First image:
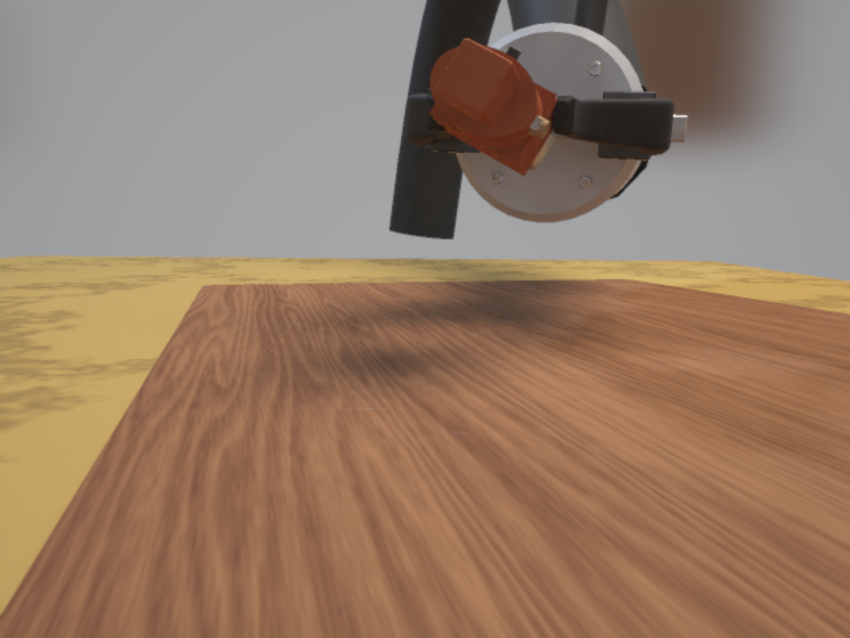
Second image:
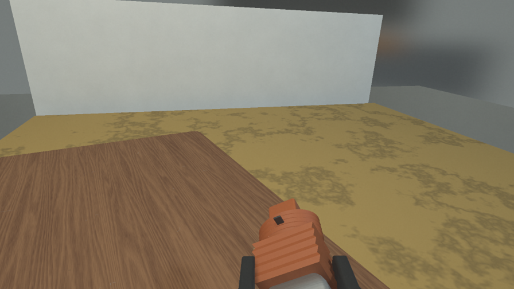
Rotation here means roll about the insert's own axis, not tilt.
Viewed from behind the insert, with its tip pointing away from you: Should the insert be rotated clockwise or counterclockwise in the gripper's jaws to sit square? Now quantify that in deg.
26 degrees clockwise

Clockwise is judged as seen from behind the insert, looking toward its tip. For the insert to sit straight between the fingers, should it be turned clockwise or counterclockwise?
Clockwise

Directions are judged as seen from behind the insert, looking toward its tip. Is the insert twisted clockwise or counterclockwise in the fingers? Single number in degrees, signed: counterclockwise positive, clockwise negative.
+26
